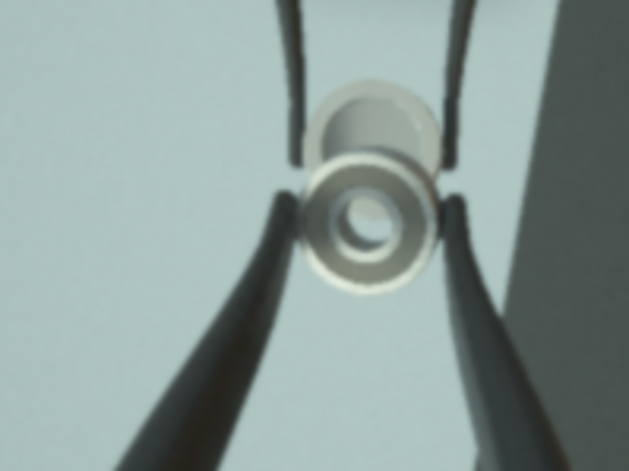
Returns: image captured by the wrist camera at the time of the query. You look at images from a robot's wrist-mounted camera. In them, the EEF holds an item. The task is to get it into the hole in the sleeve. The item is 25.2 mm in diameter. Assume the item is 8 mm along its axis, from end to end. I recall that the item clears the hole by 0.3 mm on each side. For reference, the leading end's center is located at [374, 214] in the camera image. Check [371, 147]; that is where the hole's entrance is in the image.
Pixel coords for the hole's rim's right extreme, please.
[423, 147]
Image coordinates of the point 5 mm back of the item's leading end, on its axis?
[368, 221]
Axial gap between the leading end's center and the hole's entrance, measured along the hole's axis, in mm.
Hard to tell when looking along the axis: probably 51 to 73 mm. A look from the side would settle it.
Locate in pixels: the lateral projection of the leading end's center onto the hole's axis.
[360, 120]
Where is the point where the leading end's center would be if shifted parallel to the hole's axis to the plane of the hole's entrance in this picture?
[381, 214]
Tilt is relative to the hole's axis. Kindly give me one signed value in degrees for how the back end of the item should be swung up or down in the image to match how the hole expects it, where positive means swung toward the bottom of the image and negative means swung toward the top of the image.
-13°
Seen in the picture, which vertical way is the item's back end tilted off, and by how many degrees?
Down, 13°
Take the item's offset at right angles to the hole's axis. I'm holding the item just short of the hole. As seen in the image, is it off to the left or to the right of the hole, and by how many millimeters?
To the right, 2.5 mm
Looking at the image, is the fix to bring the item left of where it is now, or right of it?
The fix is to bring it left.
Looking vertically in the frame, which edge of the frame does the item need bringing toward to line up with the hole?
The top edge
